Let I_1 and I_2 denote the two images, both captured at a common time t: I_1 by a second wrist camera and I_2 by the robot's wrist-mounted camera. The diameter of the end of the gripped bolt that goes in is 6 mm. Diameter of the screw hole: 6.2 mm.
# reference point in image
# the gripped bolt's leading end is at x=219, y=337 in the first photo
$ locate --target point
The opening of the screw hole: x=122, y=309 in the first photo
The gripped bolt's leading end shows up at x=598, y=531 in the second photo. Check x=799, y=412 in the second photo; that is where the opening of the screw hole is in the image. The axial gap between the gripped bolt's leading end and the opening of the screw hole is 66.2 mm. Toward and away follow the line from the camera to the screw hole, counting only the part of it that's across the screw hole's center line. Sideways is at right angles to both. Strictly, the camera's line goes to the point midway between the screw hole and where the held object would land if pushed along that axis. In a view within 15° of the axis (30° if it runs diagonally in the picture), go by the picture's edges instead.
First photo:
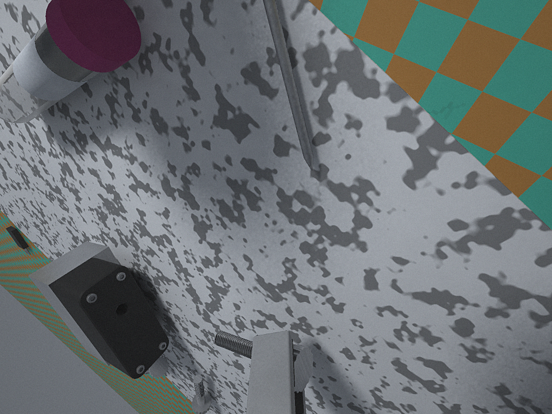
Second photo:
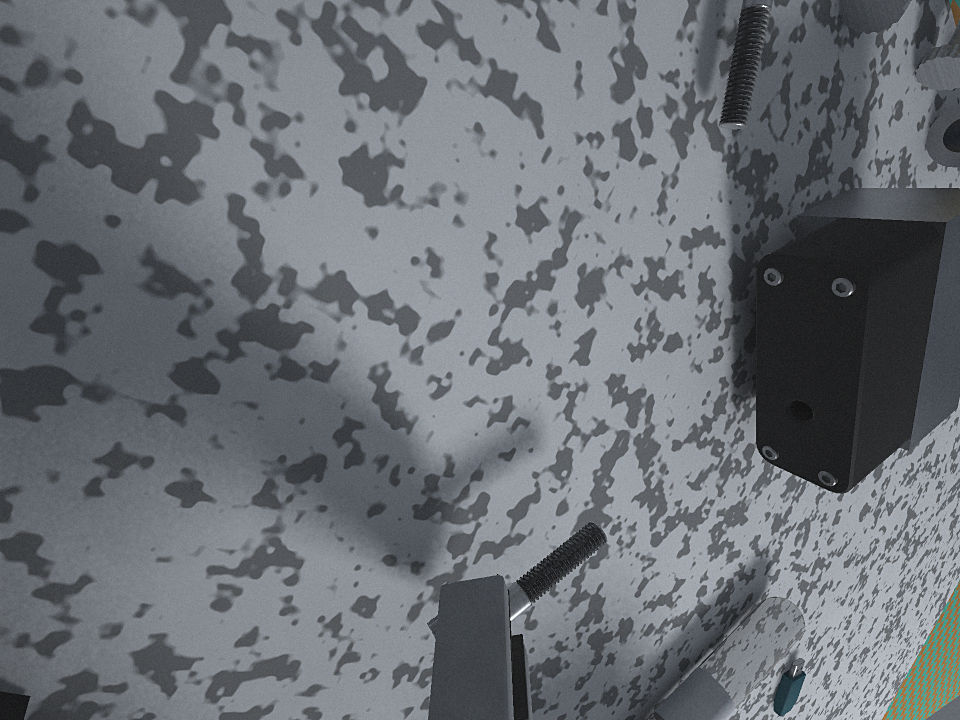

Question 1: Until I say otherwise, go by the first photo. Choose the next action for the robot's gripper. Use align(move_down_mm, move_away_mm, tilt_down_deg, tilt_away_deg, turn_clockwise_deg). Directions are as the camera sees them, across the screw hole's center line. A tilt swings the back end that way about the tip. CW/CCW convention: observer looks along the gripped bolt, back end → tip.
align(5.0, -2.2, 1, 4, 0)
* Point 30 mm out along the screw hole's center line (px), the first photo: x=157, y=325
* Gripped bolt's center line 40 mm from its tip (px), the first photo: x=298, y=367
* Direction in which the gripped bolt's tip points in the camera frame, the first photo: [-0.81, 0.00, 0.59]
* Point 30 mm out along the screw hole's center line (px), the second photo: x=724, y=466
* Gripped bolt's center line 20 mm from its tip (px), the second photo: x=531, y=586
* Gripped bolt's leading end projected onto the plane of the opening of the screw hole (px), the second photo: x=779, y=405
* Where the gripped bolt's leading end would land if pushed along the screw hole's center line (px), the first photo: x=131, y=302
